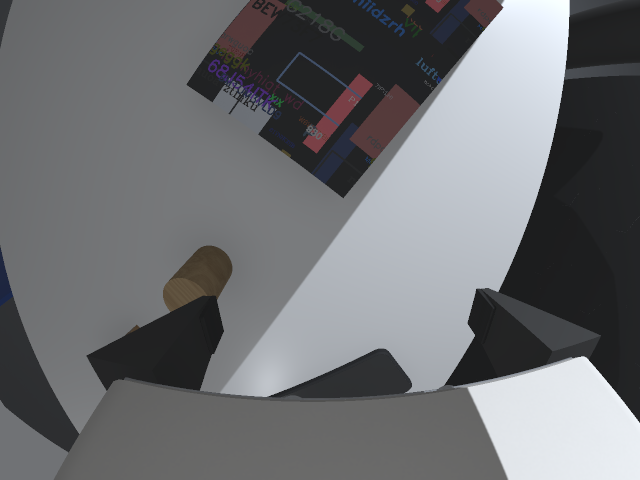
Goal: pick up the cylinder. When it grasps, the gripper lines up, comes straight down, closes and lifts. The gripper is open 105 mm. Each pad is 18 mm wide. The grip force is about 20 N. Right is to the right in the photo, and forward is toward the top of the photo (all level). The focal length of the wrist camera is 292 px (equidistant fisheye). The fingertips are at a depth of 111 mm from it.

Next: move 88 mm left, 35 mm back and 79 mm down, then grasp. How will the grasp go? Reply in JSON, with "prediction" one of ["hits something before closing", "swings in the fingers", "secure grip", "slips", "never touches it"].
{"prediction": "secure grip"}
